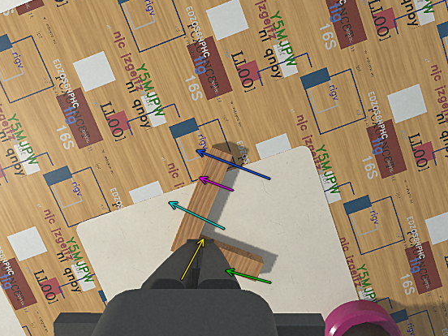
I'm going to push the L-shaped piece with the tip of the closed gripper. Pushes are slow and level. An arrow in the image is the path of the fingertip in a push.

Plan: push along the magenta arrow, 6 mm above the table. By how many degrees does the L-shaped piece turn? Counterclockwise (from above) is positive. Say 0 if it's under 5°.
22
